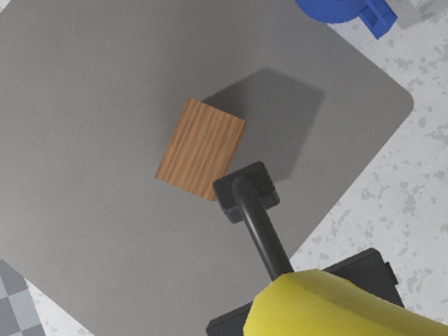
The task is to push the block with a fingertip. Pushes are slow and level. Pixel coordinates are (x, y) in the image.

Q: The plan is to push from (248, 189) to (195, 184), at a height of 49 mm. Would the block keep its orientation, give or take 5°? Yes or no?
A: No

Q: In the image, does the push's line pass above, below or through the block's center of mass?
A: Below it

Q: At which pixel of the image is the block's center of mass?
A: (202, 150)
